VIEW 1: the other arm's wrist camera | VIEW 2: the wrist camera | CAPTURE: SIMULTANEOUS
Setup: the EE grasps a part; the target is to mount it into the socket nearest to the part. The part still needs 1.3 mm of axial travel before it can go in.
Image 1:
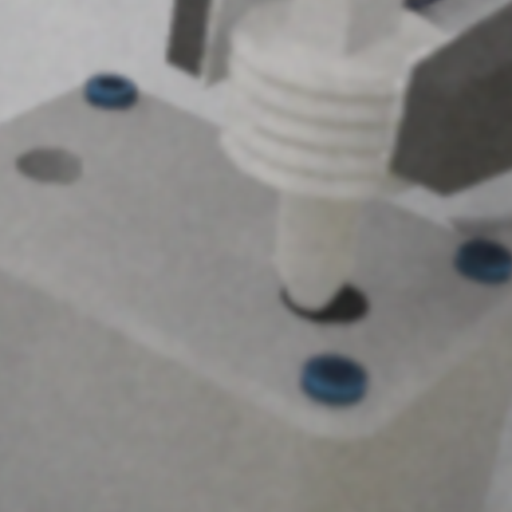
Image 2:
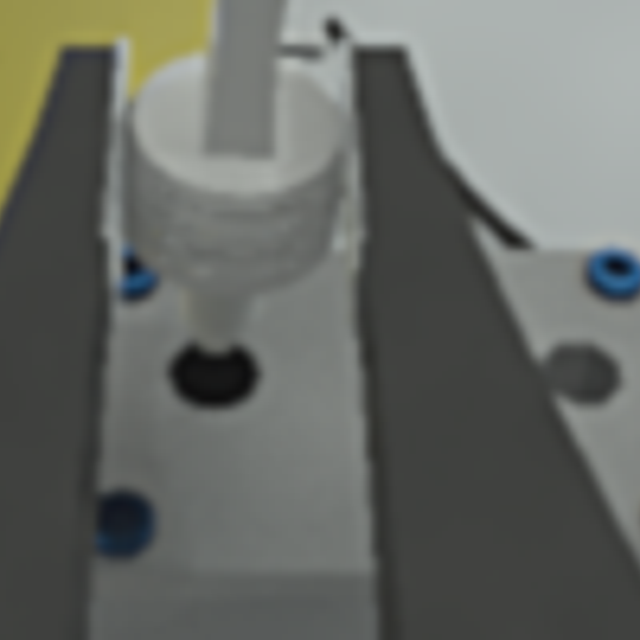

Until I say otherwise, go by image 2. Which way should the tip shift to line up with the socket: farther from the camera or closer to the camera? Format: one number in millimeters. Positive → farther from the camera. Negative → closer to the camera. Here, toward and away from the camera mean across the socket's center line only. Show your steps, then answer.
Image 2: tip at [215, 339], socket at [214, 373]
Image 1: tip at [308, 299], socket at [325, 299]
Let g be the gap along the axis, d the offset away from image 2's camera, and s the offset to the right in image 2
s ≈ 0.1 mm
In image 2 it looks 3.1 mm out along the axis: 0.65 g + 0.76 d = 3.1
In image 1 it looks -0.3 mm out along the axis: 0.84 g - 0.47 d + 0.26 s = -0.3
Solving: g = 1.3 mm, d = 3.0 mm
Answer: -3.0

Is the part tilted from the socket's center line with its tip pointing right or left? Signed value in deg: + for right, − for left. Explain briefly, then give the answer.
Tip at [215, 339]
30 mm back along its center line: [239, 92]
If it were straight, that would be at [223, 91]
The difference has a component of 16.5 px right
At about 11.93 px/mm, that's 16.5 / 11.93 = 1.4 mm
Its tail end leans asin(1.4 / 30) = 3° that way, so its tip points left
Answer: -3
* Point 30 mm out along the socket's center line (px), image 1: [377, 11]
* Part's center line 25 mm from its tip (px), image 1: [340, 55]
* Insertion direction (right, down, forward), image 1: [-0.11, 0.87, 0.49]
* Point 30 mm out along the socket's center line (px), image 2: [221, 126]
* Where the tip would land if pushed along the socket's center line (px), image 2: [215, 348]
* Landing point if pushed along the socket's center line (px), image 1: [306, 310]
